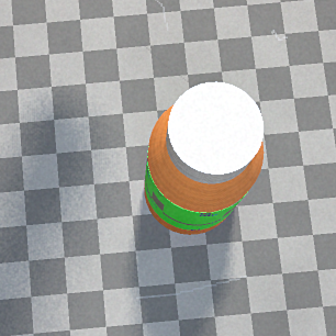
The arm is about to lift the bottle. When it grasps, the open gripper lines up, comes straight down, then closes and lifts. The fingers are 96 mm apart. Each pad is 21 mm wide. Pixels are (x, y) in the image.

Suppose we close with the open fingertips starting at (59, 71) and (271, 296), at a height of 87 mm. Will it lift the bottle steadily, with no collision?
No.
